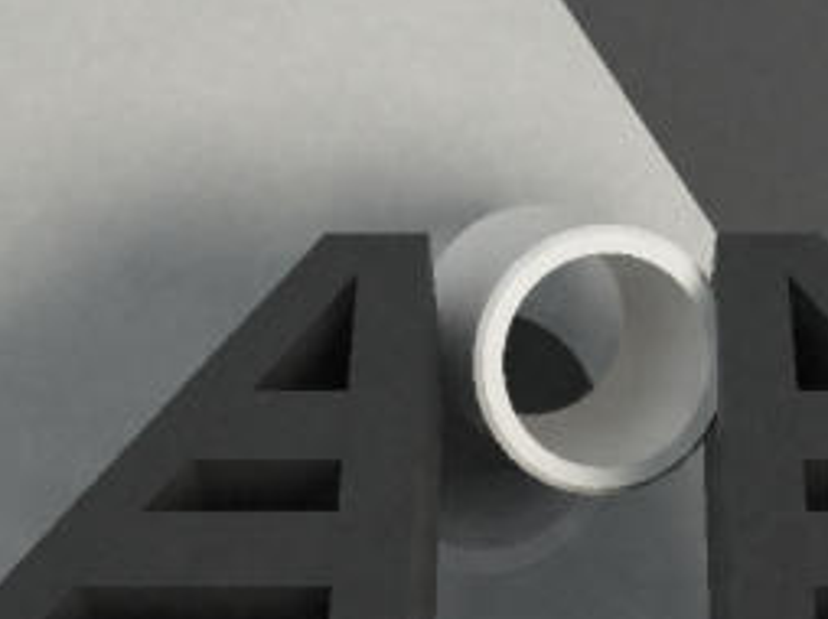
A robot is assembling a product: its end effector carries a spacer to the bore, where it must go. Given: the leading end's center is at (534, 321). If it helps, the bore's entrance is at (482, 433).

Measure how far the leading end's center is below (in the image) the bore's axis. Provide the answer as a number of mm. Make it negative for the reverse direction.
-6.6
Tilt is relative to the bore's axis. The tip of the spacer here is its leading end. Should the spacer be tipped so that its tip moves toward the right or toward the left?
Its tip should move toward the right.
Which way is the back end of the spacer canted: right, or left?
It's canted right.
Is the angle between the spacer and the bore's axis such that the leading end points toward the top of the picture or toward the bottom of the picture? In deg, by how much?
Down, 2°
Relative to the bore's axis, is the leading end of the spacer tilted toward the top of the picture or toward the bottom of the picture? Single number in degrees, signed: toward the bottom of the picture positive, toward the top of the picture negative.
2
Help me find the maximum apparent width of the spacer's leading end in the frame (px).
235 px
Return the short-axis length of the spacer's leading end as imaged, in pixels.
223 px
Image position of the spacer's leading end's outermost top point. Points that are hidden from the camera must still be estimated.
(533, 204)
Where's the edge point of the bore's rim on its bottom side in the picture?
(481, 555)
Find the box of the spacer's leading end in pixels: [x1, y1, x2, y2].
[420, 204, 645, 438]
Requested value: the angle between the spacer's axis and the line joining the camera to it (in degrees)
14°
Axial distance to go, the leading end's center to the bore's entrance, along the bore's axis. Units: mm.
Hard to tell from nearly end-on: probably 1 to 13 mm. A side view would help.
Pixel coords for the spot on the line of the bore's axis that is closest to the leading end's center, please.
(482, 451)
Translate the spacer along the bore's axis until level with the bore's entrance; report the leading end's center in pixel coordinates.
(532, 308)
